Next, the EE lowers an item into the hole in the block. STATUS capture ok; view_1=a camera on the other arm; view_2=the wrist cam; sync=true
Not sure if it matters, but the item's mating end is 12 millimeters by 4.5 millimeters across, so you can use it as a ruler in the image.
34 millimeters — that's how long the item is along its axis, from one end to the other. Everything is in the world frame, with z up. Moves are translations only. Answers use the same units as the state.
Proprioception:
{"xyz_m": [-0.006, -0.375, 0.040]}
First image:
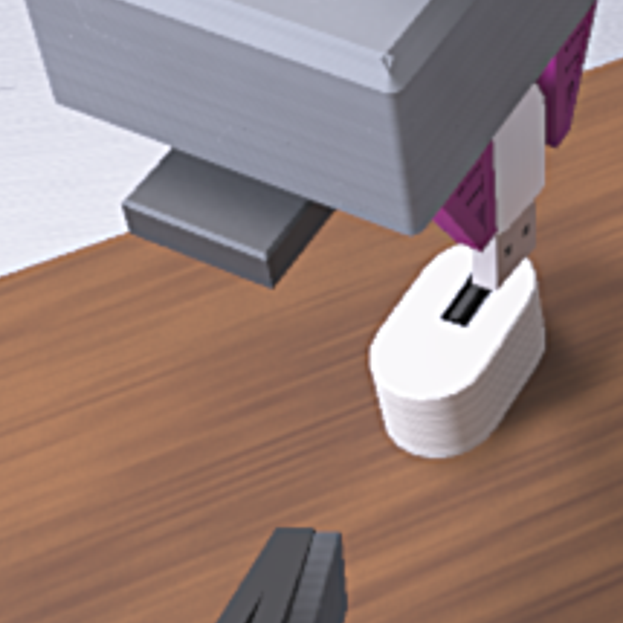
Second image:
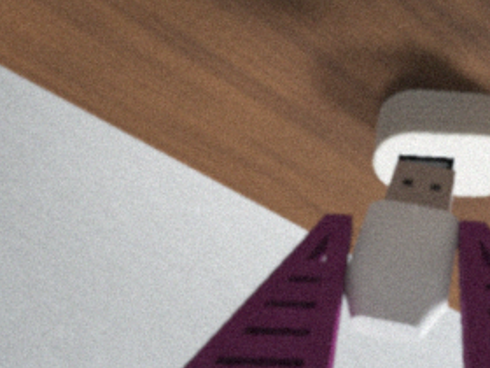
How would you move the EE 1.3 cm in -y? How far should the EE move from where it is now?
[0.000, -0.013, 0.000]
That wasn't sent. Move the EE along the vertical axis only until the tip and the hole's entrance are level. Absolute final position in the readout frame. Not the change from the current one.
[-0.006, -0.375, 0.030]
